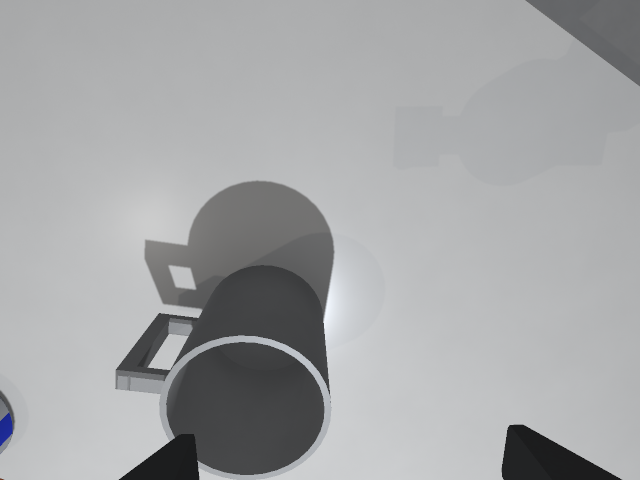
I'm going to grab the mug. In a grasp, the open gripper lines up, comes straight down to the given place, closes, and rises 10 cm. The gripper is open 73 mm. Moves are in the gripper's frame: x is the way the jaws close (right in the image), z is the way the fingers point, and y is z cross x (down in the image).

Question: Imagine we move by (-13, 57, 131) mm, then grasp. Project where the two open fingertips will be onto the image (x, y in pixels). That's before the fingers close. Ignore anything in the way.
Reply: (240, 360) and (366, 357)

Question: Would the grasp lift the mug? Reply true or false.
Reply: true

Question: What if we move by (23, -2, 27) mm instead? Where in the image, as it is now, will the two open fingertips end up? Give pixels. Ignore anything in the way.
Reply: (298, 380) and (539, 374)
